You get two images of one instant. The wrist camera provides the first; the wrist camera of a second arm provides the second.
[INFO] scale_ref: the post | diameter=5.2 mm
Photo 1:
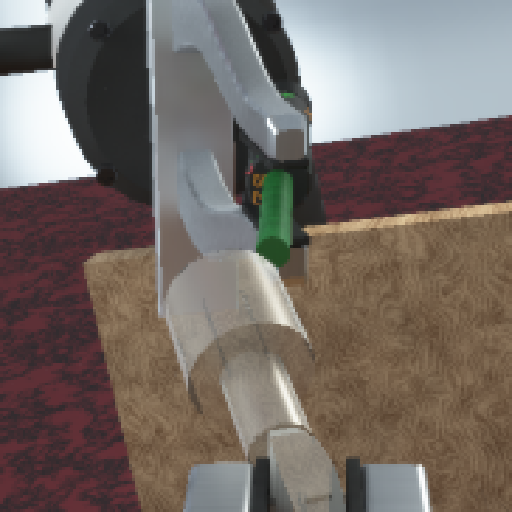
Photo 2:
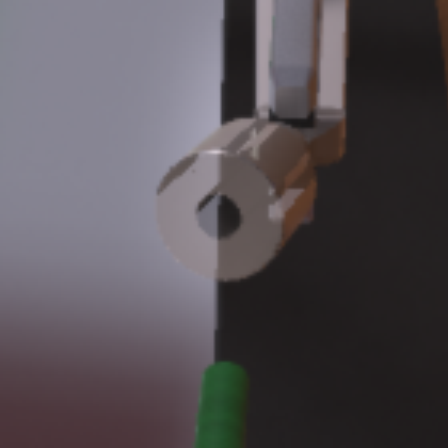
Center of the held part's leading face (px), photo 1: [223, 298]
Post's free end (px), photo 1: [272, 252]
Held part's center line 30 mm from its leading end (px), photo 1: [281, 450]
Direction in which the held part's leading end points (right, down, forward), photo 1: [-0.28, -0.45, 0.85]
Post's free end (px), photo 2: [225, 380]
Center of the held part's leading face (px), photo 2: [218, 216]
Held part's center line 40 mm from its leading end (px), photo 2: [297, 134]
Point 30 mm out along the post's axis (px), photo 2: [240, 221]
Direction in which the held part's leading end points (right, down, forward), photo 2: [-0.30, 0.22, -0.93]
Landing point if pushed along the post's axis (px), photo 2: [204, 335]
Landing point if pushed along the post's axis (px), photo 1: [232, 239]
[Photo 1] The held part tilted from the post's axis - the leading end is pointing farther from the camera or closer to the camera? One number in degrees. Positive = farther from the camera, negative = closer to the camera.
-11
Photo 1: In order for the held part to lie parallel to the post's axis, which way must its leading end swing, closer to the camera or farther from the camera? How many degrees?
Farther, 11 degrees
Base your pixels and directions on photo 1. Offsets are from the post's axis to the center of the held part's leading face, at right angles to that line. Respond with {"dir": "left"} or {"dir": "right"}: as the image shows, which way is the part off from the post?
{"dir": "left"}
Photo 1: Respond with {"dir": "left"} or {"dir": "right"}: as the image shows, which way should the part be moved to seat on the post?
{"dir": "right"}
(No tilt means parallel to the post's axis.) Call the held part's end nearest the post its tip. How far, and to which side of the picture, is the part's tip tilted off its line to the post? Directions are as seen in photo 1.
17° to the left
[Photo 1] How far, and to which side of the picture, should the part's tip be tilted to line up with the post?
17° to the right
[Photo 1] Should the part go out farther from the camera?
Yes
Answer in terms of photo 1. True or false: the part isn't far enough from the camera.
True
